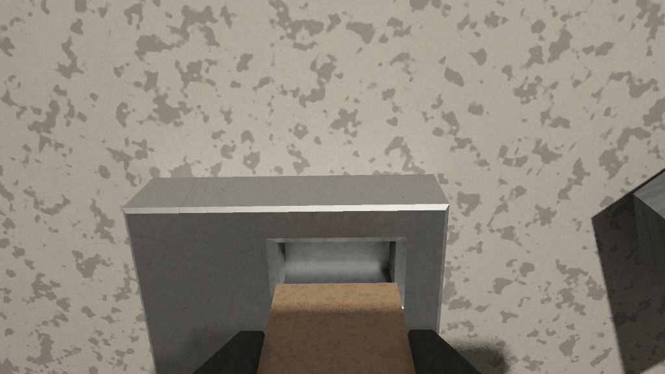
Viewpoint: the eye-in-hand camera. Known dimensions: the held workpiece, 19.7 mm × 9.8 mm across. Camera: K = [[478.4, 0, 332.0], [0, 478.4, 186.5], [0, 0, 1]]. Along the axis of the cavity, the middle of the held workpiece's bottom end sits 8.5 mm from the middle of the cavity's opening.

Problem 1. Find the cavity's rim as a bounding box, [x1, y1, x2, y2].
[276, 245, 396, 301]
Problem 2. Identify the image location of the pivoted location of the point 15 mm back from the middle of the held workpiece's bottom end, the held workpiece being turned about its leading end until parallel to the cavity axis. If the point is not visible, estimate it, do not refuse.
[336, 372]
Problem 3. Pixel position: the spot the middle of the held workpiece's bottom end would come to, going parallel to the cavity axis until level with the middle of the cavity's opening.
[337, 278]
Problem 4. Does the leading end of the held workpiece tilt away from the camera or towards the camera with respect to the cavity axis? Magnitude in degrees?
Away, 0.1 deg
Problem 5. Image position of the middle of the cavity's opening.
[336, 274]
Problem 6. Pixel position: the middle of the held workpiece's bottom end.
[336, 306]
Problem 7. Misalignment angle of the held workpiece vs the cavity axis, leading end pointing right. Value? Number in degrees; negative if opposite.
-0.1
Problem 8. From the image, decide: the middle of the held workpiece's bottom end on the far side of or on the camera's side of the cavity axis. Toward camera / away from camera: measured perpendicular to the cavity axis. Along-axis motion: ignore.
Far side
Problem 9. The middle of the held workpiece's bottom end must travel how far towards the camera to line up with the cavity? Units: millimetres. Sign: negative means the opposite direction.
+0.8
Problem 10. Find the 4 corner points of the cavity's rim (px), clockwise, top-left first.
[276, 247], [396, 245], [395, 300], [280, 301]
